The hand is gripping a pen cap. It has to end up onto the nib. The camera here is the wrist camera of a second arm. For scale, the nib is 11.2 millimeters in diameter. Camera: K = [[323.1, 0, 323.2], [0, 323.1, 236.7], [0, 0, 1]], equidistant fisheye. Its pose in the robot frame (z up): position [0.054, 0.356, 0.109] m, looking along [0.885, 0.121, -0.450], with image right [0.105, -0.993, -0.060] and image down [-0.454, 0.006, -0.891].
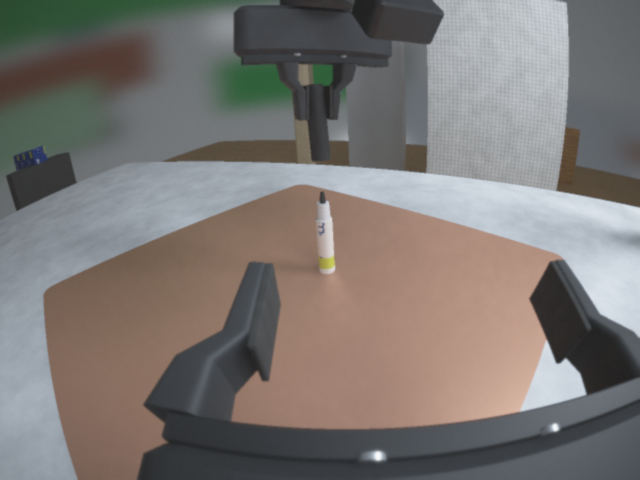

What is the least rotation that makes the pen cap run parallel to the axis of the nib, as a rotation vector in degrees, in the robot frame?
[3, -8, 0]

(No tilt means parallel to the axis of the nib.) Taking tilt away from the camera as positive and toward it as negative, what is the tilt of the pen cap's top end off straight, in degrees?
+8°

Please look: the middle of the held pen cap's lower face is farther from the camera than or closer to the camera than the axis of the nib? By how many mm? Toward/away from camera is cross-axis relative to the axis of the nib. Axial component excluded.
Unclear from this view: probably between 13.0 mm closer and 2.0 mm closer. I'd look again from closer, or from another side.

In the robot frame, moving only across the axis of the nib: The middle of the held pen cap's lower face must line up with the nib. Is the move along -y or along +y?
+y

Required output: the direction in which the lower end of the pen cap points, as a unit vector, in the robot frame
[-0.14, -0.06, -0.99]

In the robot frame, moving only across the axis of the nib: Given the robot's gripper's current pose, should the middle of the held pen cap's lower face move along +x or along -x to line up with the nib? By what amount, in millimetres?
Hard to tell from this view: probably between 4.0 mm -x and 6.0 mm +x. A closer look or another angle would help.

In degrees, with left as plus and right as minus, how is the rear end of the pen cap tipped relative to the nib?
+2°

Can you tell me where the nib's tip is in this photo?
(322, 191)

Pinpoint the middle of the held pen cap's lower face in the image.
(321, 160)

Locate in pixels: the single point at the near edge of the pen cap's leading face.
(321, 161)

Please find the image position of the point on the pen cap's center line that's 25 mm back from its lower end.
(317, 127)

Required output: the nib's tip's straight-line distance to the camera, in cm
26.0 cm

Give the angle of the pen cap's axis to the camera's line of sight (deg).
85

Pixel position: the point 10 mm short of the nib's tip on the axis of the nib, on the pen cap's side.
(321, 180)

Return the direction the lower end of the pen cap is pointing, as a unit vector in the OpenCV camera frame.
[0.10, 0.94, 0.32]

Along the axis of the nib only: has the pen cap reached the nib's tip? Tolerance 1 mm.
no

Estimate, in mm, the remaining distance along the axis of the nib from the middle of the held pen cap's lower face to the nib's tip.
27.4 mm

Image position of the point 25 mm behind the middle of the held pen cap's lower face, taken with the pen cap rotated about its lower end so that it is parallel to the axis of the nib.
(319, 127)

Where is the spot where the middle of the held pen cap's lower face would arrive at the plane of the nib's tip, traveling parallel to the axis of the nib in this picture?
(323, 193)

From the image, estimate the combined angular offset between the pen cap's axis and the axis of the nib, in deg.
9
